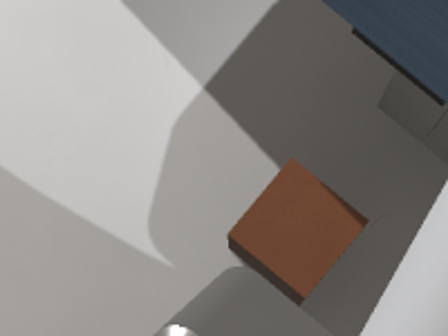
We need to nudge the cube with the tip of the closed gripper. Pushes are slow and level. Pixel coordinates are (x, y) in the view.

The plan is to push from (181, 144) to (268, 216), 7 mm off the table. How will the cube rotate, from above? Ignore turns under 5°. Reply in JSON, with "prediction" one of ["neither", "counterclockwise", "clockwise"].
{"prediction": "neither"}
